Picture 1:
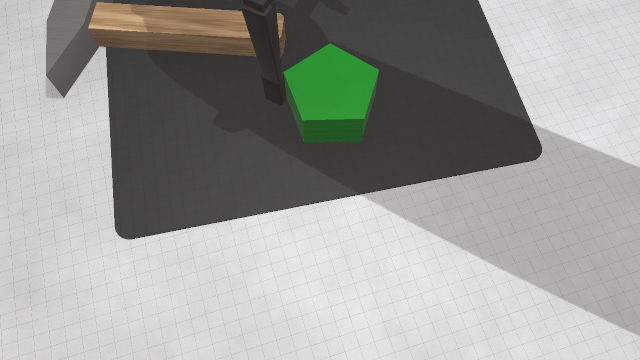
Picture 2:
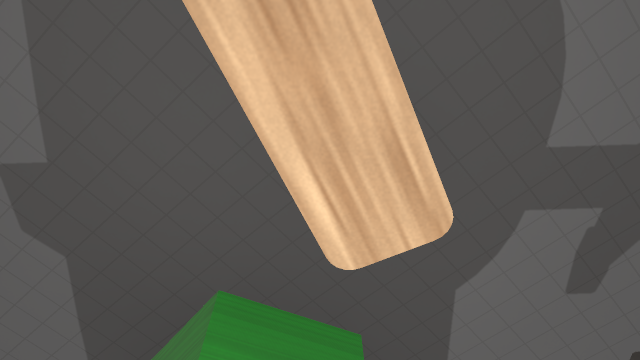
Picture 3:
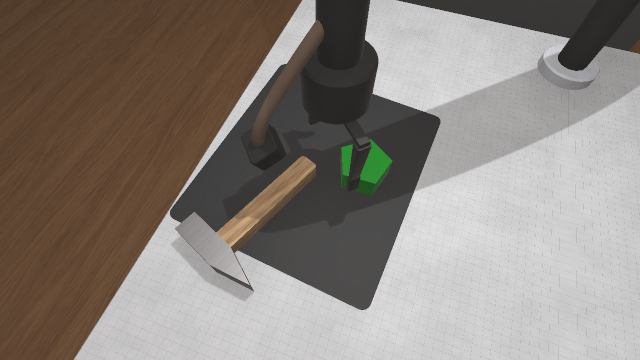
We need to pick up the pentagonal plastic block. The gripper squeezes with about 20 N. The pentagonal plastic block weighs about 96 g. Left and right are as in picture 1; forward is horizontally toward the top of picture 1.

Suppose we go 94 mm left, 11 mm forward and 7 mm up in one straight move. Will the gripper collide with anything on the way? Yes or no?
No
